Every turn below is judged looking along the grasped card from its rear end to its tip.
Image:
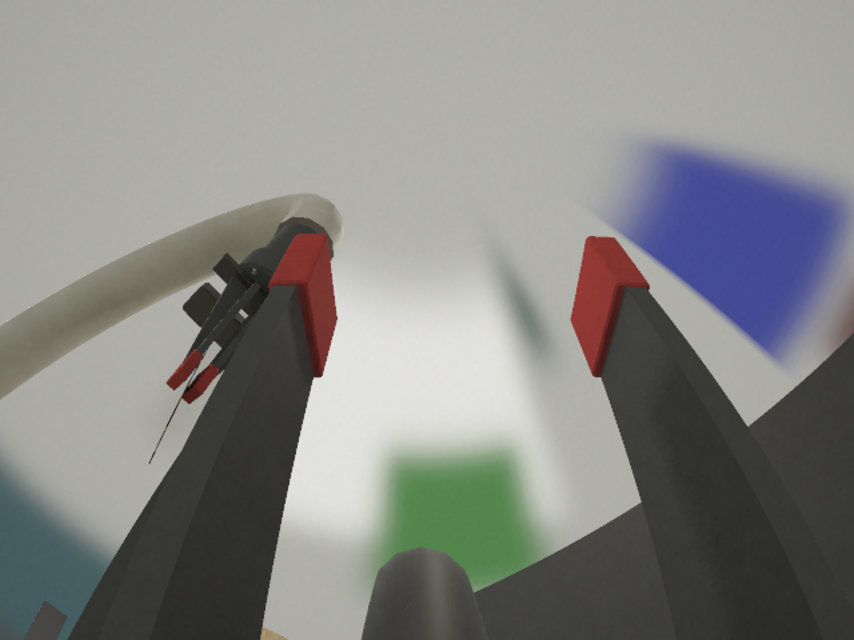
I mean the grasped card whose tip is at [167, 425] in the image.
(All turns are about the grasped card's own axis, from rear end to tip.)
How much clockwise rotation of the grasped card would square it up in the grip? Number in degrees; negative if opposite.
-13
